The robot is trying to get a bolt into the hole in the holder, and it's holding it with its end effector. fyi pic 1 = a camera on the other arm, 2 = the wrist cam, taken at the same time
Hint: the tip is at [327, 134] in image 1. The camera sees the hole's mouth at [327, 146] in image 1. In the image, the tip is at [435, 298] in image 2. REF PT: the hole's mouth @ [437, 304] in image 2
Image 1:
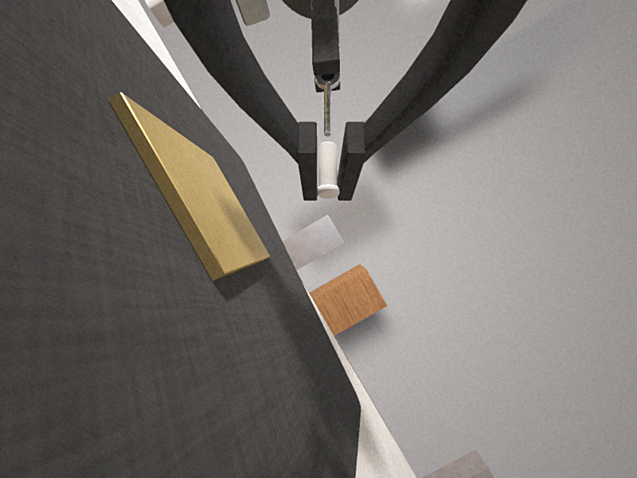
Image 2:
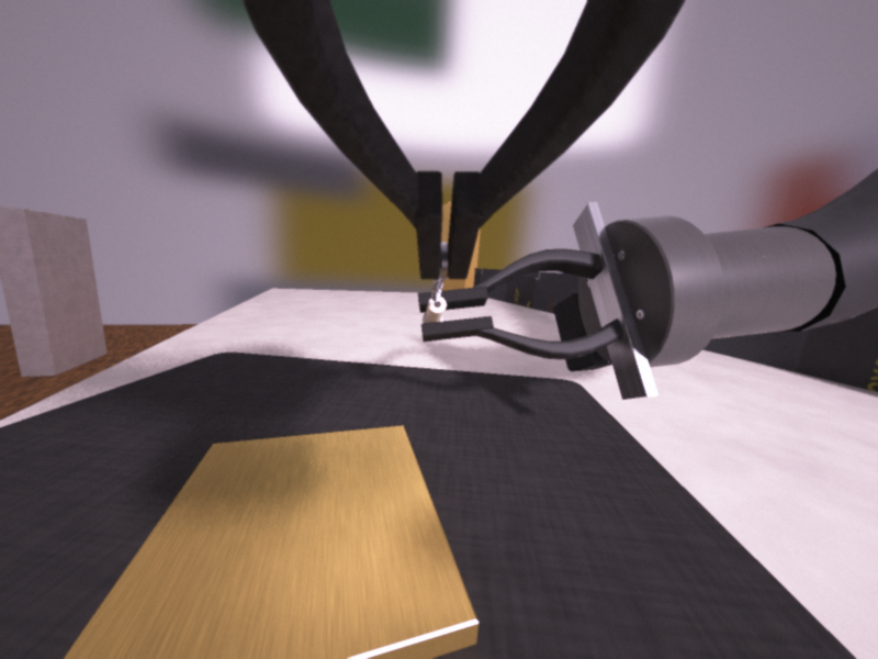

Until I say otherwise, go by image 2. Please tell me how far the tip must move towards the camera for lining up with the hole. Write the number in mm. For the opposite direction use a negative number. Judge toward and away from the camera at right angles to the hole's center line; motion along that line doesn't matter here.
-0.7

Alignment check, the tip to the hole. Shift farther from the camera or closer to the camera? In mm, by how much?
0.7 mm farther

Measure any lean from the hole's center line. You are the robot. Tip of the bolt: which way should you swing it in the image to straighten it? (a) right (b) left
b

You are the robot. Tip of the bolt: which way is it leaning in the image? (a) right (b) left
a

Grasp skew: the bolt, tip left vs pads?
yes
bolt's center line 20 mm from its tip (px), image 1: [327, 100]
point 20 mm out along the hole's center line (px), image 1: [327, 110]
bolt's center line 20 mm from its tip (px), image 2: [439, 278]
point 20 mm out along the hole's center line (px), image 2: [442, 287]
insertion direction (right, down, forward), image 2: [-0.12, 0.30, 0.95]
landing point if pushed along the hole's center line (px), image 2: [433, 304]
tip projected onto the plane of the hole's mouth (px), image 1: [327, 148]
